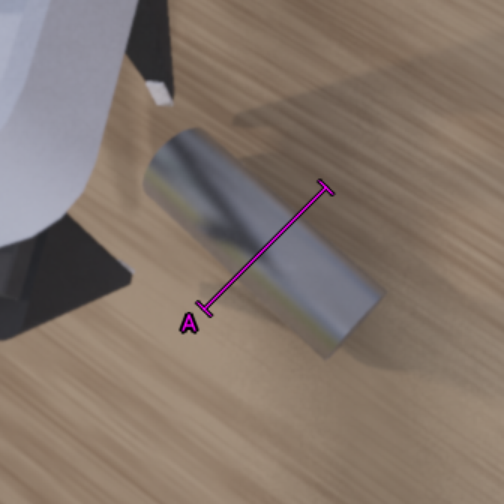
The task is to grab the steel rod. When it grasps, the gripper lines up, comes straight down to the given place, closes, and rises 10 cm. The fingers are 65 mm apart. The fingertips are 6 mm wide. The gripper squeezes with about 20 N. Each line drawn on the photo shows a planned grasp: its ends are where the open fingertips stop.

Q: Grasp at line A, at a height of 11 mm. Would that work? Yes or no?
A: Yes
